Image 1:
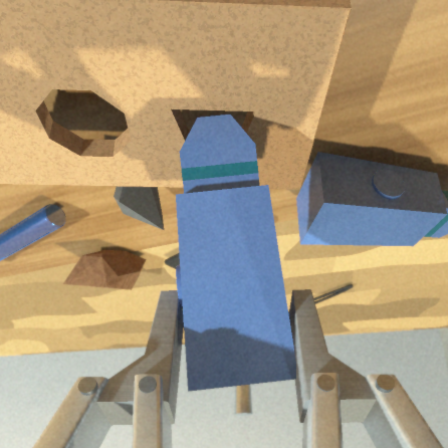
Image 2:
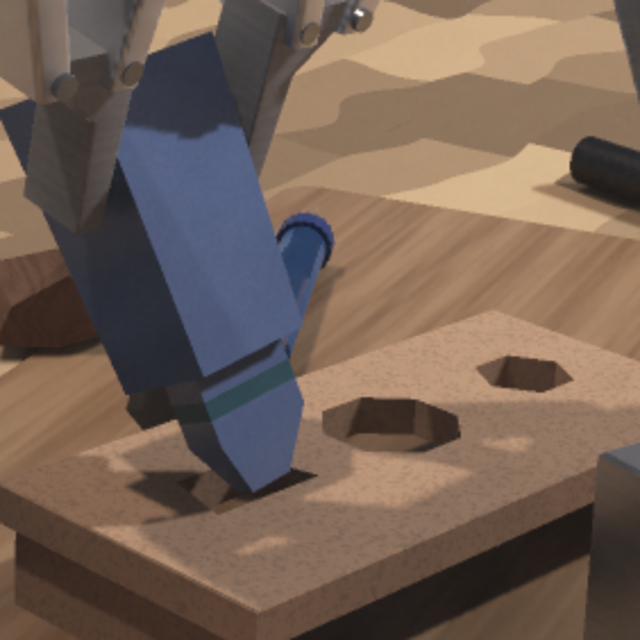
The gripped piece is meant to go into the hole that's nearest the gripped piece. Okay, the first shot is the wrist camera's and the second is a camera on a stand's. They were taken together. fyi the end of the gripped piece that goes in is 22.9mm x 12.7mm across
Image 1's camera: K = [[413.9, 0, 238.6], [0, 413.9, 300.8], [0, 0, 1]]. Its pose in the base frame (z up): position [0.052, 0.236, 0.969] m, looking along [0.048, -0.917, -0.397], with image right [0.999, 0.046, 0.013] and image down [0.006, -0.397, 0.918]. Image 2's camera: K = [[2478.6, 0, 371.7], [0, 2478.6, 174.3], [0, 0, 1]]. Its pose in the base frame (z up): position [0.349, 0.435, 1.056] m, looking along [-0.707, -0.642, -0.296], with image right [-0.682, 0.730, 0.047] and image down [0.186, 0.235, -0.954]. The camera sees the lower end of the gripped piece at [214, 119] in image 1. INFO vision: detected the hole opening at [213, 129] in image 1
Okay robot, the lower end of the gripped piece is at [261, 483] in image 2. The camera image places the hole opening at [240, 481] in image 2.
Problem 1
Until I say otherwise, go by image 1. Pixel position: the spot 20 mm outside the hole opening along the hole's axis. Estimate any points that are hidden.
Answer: [213, 178]
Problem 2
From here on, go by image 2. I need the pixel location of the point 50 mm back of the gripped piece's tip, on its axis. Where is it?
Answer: [165, 231]
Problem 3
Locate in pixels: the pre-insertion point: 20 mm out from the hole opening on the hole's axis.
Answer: [244, 382]
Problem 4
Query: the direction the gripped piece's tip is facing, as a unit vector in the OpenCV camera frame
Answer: [0.35, 0.93, 0.07]
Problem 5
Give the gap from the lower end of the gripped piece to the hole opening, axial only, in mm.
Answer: 2 mm
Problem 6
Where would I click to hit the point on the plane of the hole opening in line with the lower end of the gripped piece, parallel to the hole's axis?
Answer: [261, 491]
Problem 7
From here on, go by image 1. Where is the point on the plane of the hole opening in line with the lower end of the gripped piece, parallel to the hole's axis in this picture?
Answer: [214, 115]
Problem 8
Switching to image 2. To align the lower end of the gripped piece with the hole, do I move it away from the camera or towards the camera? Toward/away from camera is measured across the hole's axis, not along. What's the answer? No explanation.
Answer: away
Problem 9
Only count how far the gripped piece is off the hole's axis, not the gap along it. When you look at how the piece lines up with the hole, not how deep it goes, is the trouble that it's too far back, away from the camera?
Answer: No
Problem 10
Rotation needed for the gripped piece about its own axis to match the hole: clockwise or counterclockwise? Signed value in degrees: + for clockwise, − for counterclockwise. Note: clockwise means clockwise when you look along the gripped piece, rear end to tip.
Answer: +3
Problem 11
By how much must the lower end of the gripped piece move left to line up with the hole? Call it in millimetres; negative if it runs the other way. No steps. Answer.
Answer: +4
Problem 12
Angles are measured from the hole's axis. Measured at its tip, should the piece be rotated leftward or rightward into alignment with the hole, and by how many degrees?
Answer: Leftward, 23°
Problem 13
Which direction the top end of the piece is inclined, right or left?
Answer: It is inclined to the left.
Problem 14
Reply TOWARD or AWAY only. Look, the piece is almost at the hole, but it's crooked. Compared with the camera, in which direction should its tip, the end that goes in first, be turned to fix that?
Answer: AWAY
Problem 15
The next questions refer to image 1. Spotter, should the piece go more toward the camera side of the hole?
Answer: No
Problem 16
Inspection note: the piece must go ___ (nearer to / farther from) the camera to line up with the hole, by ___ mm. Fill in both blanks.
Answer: Farther from, 6 mm
